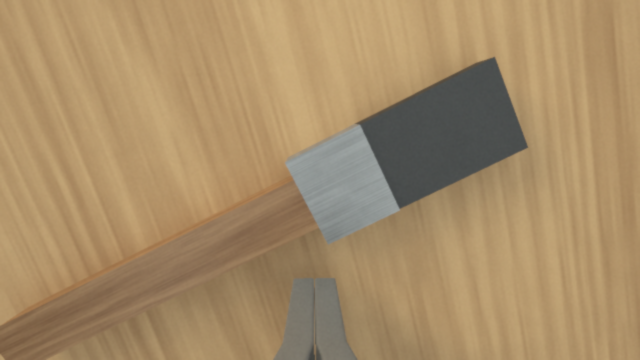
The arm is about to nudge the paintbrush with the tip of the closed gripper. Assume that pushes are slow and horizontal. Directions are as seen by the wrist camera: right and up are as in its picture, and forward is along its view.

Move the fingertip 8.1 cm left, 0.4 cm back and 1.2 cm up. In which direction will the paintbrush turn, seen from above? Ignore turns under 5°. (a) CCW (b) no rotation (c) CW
c

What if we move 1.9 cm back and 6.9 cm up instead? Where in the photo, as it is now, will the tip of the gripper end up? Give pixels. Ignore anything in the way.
(313, 94)
